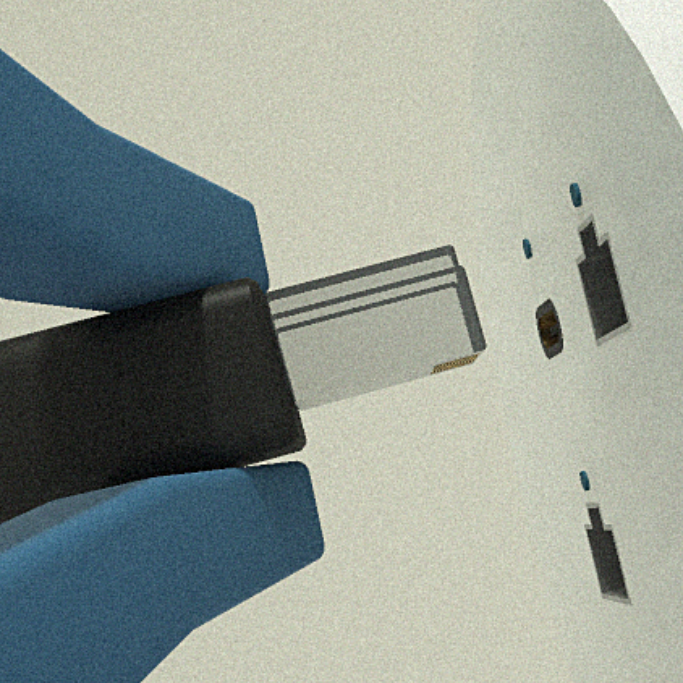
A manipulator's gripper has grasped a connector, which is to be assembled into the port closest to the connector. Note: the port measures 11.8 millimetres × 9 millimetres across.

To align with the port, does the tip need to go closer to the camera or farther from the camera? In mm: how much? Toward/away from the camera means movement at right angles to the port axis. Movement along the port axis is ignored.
4.4 mm farther
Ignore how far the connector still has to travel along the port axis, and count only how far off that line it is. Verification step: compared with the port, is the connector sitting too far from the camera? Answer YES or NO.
NO
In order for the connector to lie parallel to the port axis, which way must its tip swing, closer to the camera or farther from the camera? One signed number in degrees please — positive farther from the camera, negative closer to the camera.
+3
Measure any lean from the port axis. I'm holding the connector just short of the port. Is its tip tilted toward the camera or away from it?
Toward the camera.
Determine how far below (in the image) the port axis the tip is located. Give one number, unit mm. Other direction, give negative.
-0.4
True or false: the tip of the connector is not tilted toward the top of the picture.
False
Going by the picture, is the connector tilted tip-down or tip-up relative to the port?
tip-up
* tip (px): (470, 316)
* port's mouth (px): (602, 291)
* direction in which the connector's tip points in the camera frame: [0.95, -0.27, 0.14]
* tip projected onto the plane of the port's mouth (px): (614, 283)
